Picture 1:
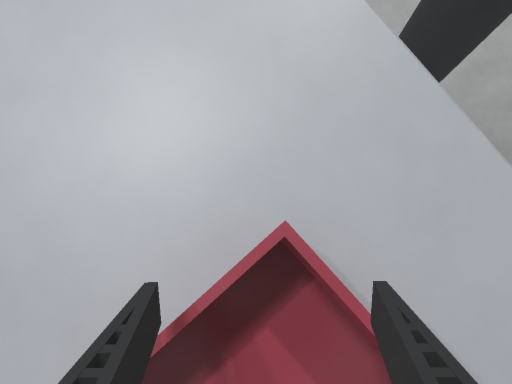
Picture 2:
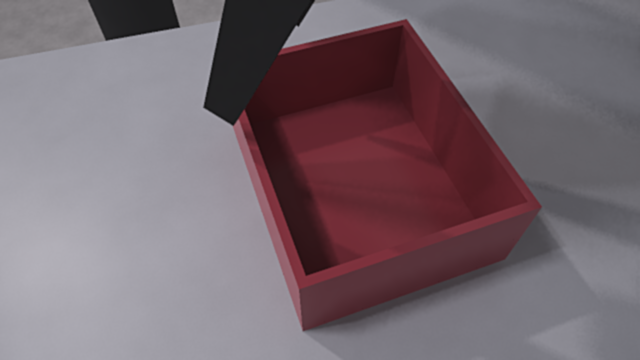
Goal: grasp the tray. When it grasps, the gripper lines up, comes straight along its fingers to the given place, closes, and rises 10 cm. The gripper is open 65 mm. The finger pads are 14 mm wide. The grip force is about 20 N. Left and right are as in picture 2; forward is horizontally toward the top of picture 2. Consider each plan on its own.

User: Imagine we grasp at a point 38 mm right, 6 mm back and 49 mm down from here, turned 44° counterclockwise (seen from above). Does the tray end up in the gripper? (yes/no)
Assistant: no

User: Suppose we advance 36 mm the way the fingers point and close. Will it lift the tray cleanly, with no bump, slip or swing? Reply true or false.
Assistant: false

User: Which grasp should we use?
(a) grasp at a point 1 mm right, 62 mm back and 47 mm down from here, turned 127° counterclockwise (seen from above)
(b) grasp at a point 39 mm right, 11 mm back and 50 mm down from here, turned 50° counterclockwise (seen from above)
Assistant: (a)

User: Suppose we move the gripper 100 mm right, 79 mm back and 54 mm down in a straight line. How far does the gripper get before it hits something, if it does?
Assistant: About 77 mm

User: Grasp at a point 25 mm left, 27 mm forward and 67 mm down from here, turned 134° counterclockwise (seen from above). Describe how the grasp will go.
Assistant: A finger hits the table on the way in.
